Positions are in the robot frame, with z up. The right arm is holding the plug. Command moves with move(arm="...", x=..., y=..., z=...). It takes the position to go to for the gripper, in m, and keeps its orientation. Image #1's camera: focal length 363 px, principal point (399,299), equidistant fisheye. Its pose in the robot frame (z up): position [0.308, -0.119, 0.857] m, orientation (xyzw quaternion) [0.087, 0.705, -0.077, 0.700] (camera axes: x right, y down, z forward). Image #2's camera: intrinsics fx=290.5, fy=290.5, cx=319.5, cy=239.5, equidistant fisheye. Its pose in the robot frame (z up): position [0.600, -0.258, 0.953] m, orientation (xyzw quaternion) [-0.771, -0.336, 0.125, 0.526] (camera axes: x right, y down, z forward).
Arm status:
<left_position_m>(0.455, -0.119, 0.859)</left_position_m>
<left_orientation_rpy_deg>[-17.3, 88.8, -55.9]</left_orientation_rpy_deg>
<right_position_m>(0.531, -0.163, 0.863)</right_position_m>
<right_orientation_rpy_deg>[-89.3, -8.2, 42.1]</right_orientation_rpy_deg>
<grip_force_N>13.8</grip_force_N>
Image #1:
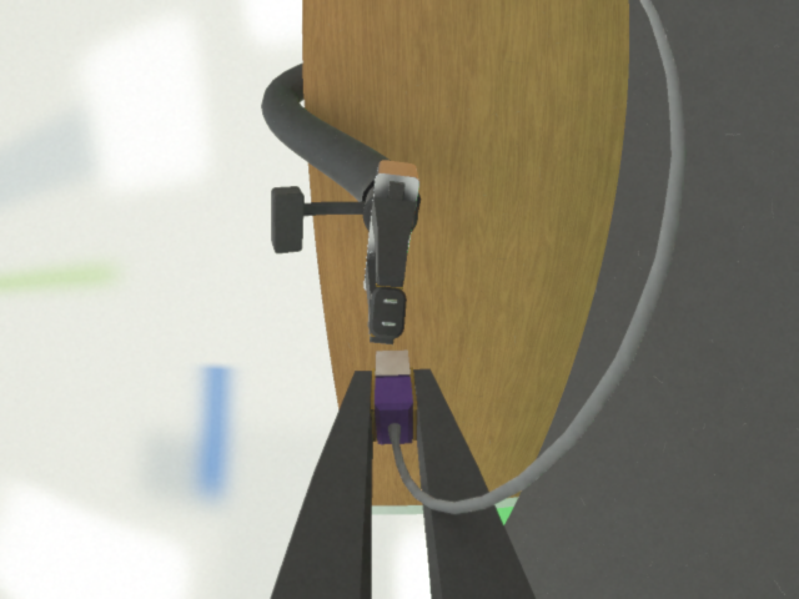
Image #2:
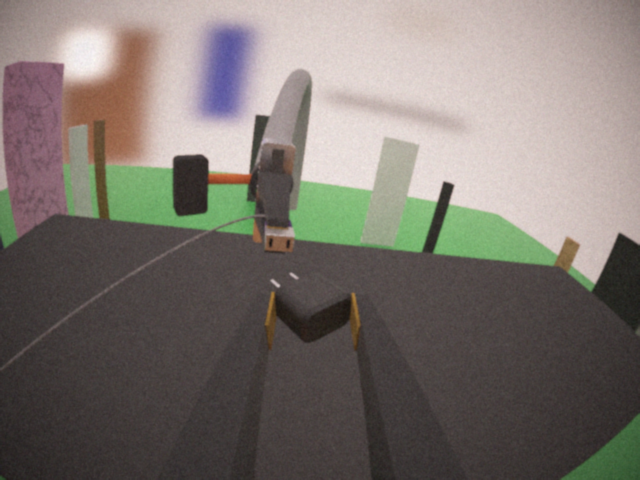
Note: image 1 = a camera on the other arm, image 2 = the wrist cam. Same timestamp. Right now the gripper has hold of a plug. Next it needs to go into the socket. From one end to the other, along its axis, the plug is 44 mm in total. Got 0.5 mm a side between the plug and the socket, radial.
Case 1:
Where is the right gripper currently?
(0.531, -0.163, 0.863)
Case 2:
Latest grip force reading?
13.8 N
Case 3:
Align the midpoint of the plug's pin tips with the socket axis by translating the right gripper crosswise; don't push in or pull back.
move(arm="right", x=0.532, y=-0.161, z=0.863)
